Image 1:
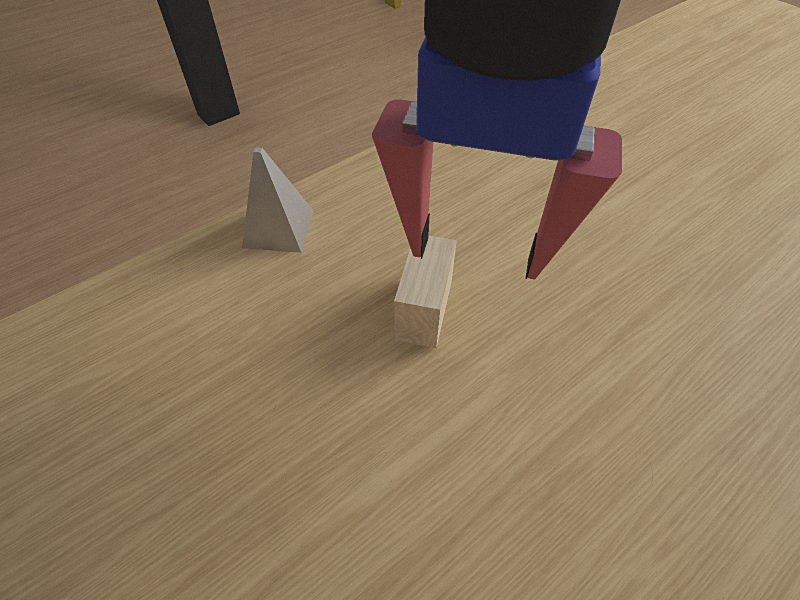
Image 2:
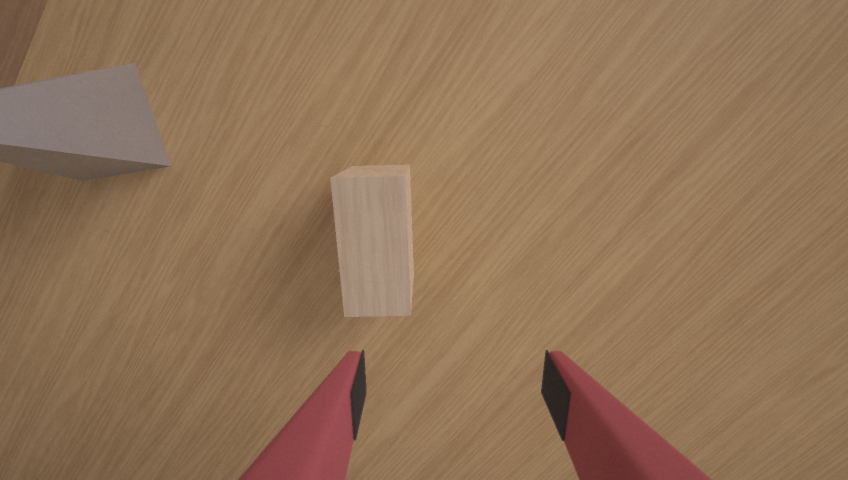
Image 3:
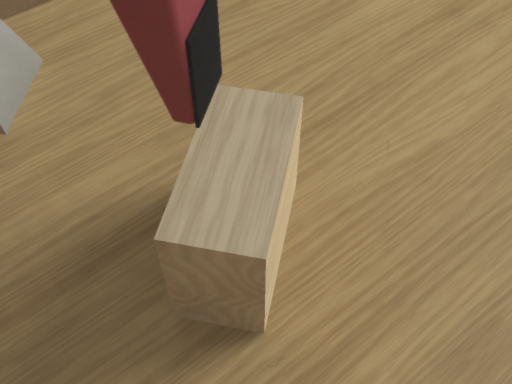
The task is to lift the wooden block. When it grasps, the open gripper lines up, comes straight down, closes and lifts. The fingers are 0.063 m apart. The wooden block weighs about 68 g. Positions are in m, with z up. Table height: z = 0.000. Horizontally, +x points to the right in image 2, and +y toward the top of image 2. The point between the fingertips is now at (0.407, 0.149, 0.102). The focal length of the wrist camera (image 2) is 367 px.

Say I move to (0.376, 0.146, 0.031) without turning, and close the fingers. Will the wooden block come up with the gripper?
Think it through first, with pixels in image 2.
Open fingertips: (329, 291) and (445, 291)
Their height above the table: 0.031 m
Way in: clear.
The fingers overlap it by 0.020 m from their tips.
Width at the pads: 0.033 m
Once gripped, the pads press on it head-on.
Weight: about 68 g
Center of mass: (379, 235), 0.030 m horizontally from the middle of where it's gripped
The pads can hold that.
Answer: Yes

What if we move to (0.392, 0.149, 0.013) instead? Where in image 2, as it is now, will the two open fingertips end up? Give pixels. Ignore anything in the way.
(363, 274) and (471, 274)

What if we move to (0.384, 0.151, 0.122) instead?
(279, 410) and (489, 410)
